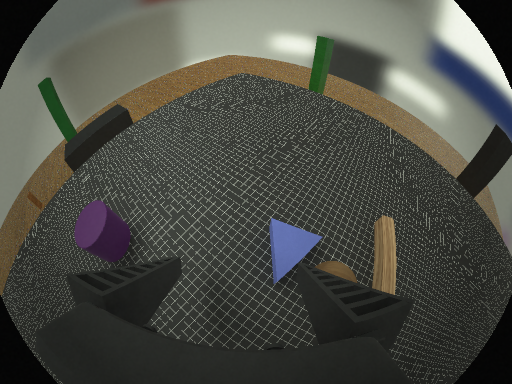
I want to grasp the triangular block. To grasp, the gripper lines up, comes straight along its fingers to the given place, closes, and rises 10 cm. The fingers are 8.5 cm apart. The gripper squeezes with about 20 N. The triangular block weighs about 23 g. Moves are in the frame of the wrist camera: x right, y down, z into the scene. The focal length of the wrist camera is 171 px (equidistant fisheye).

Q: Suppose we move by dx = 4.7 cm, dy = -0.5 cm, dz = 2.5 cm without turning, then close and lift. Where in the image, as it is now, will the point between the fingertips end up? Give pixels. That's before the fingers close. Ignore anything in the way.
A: (296, 252)

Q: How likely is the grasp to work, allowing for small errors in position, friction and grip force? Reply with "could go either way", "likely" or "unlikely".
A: likely
